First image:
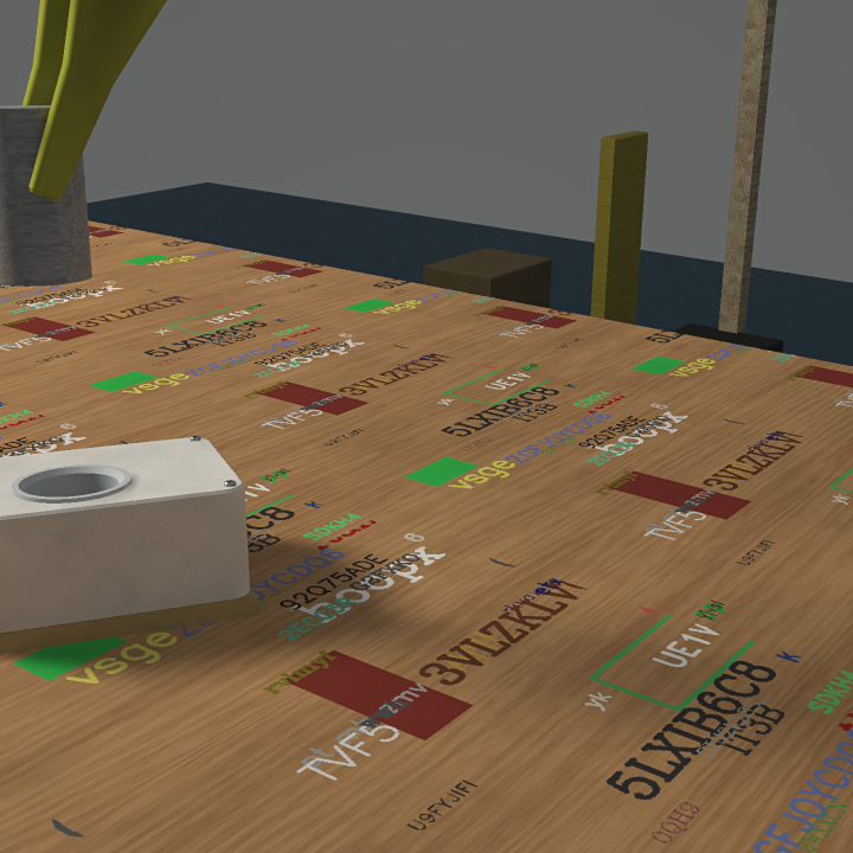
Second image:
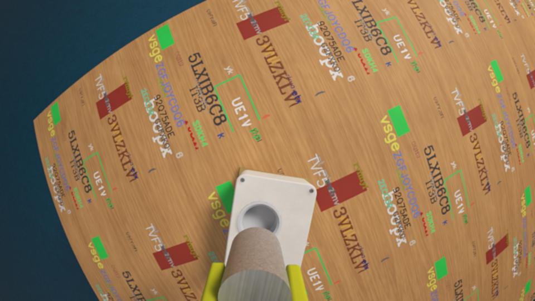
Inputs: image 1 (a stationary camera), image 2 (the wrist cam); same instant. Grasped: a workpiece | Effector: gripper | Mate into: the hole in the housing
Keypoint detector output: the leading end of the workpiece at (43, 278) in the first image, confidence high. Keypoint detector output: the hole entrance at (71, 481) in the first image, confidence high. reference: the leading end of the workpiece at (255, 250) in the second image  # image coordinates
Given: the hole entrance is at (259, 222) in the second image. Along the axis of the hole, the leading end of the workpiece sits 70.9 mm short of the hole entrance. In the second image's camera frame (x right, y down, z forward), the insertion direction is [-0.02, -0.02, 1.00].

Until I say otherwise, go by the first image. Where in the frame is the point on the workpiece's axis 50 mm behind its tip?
(29, 122)

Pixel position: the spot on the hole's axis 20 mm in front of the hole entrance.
(67, 425)

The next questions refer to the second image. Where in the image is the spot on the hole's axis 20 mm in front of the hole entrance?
(259, 230)

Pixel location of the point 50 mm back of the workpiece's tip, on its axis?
(254, 294)

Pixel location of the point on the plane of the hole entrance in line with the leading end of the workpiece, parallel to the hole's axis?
(256, 218)

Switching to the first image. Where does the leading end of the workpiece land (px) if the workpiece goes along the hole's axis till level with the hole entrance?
(61, 485)

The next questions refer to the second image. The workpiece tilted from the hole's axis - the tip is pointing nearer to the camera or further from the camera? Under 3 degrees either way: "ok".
ok

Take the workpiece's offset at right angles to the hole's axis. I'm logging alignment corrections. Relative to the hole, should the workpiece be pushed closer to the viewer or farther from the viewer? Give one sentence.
It should be pushed farther from the viewer.

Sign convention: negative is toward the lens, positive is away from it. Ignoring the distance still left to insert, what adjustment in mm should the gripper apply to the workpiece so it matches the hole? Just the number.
4.3

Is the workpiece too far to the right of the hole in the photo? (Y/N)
N

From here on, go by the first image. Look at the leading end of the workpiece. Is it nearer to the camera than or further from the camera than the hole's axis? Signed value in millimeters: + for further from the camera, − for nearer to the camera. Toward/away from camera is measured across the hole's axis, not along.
-3.6

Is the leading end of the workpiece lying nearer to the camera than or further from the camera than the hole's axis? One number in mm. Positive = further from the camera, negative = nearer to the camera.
-3.6
